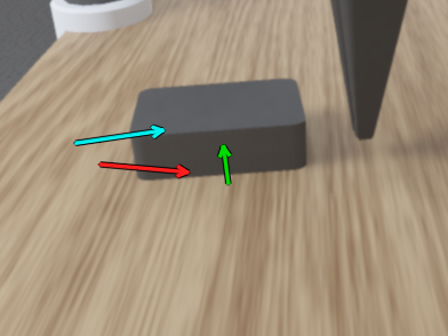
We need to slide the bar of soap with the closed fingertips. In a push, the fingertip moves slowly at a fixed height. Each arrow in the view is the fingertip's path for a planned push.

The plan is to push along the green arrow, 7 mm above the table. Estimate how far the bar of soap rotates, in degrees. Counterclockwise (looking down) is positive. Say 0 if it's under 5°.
0
